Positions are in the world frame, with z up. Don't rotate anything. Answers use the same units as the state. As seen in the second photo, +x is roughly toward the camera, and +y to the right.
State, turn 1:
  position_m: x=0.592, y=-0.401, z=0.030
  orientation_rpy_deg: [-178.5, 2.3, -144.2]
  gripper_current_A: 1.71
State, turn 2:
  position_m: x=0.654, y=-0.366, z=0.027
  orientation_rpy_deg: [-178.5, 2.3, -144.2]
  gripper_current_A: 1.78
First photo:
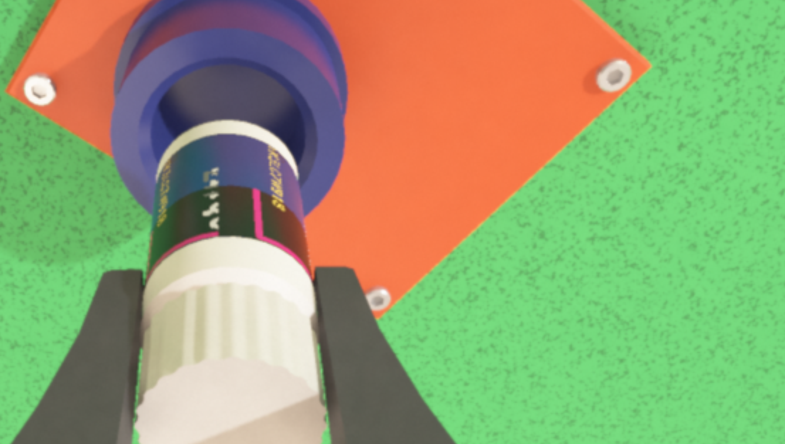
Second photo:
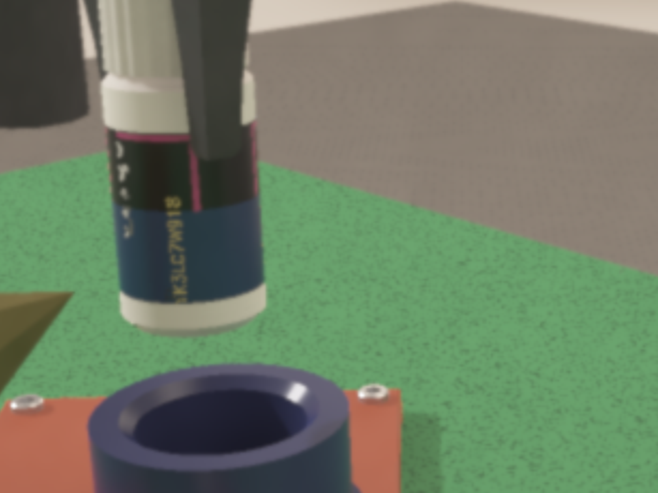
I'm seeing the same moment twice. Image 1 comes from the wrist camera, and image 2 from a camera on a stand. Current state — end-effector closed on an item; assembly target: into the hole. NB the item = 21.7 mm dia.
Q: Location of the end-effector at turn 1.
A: x=0.592, y=-0.401, z=0.030
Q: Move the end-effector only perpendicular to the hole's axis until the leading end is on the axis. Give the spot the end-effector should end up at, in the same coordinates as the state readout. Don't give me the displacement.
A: x=0.653, y=-0.363, z=0.027
